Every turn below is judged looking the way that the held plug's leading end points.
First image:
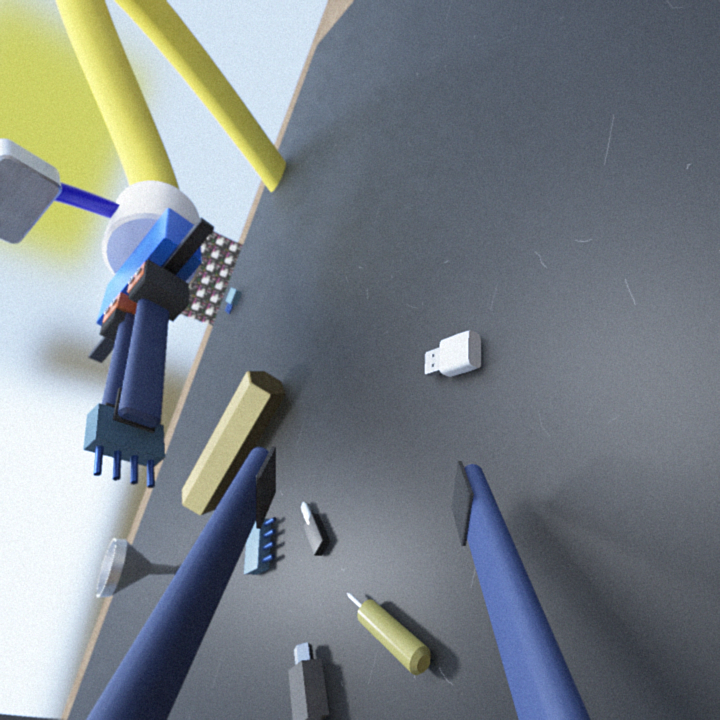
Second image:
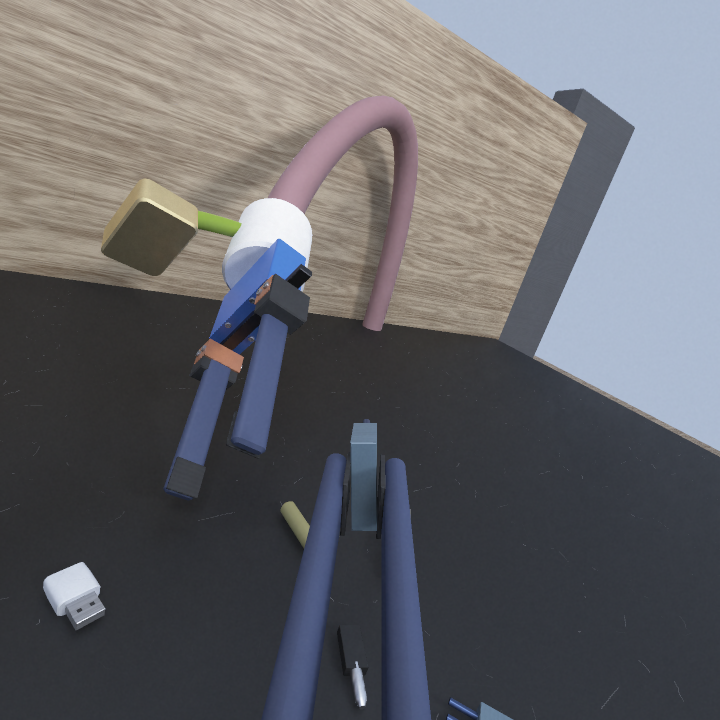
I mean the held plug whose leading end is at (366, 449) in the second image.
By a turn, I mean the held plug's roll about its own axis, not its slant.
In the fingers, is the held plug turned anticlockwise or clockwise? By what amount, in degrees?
4° anticlockwise
